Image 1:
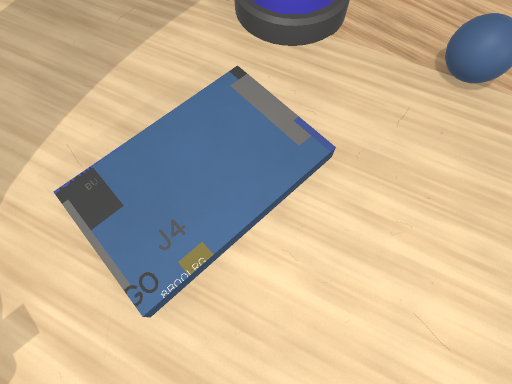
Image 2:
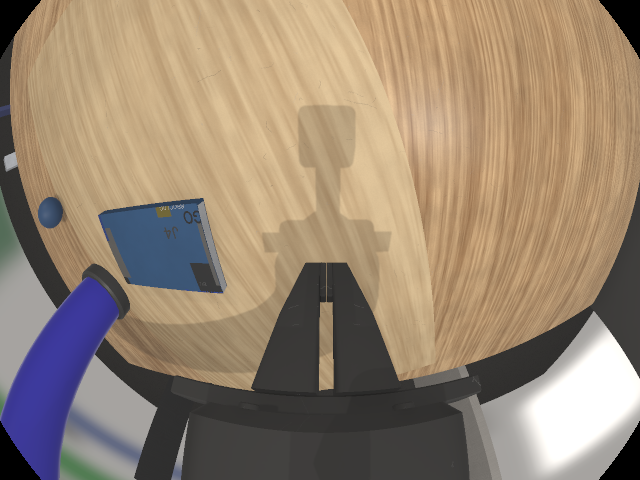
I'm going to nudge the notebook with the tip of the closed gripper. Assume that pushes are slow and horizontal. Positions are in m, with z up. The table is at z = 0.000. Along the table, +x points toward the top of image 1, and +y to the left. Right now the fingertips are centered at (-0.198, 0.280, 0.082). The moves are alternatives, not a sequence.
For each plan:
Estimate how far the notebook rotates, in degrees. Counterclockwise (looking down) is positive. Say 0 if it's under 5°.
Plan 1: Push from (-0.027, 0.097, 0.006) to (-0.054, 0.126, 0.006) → -10
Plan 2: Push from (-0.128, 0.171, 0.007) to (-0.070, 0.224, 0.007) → -35
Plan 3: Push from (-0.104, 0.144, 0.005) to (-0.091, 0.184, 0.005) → -15
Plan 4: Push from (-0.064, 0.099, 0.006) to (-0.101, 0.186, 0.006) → -9
